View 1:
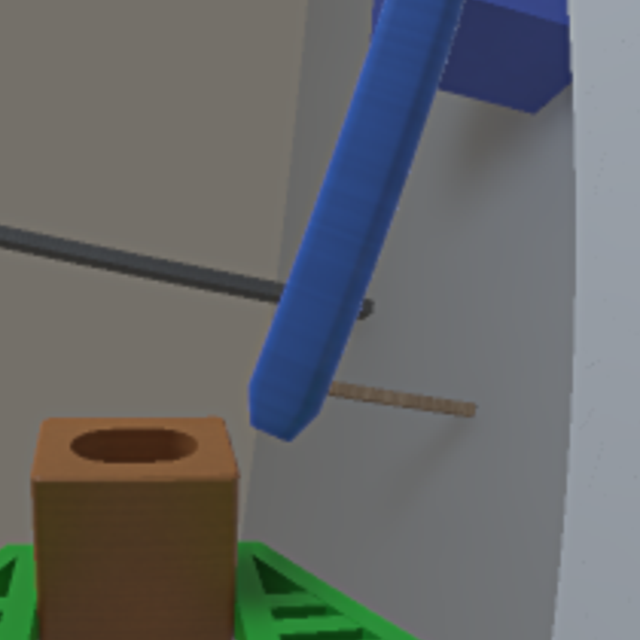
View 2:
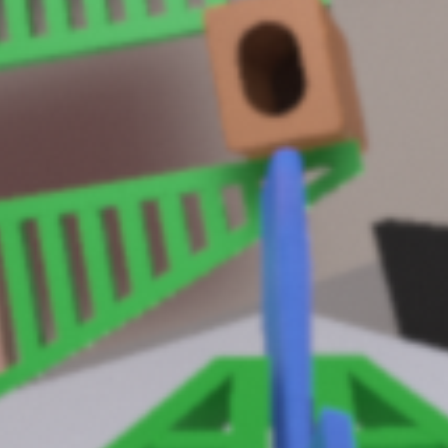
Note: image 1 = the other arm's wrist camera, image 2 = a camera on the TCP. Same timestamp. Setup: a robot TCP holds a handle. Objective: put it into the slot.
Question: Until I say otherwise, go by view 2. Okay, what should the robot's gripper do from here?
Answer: Tilt the handle's tail end 8° left and 18° up in the image, pivoting on its leading end. Roll it 30° counterclockwise, as seen from its tail end. Move the handle 15.0 mm up in the image. Then push it straight in.
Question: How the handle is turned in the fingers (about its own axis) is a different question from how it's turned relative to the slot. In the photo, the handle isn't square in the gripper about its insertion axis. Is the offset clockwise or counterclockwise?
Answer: Clockwise
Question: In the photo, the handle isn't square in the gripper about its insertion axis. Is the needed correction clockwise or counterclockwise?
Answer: Counterclockwise
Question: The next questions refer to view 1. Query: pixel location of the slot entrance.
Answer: (134, 445)
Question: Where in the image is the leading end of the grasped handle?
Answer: (270, 432)
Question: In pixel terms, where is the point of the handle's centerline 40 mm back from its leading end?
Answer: (396, 89)
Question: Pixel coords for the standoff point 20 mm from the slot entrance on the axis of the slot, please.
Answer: (133, 271)
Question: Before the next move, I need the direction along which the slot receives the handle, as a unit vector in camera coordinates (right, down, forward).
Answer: [0.00, 0.99, 0.11]
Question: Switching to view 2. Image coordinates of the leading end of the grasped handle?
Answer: (281, 171)
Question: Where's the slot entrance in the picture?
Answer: (271, 68)
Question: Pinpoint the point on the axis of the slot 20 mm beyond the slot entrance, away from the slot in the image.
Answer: (248, 49)
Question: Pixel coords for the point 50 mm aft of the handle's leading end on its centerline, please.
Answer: (286, 294)
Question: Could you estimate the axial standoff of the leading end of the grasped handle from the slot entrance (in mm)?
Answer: 1.7 mm
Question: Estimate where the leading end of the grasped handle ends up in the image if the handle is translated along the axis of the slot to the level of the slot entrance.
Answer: (282, 171)
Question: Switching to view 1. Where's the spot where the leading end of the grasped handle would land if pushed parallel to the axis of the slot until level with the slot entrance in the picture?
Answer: (270, 446)
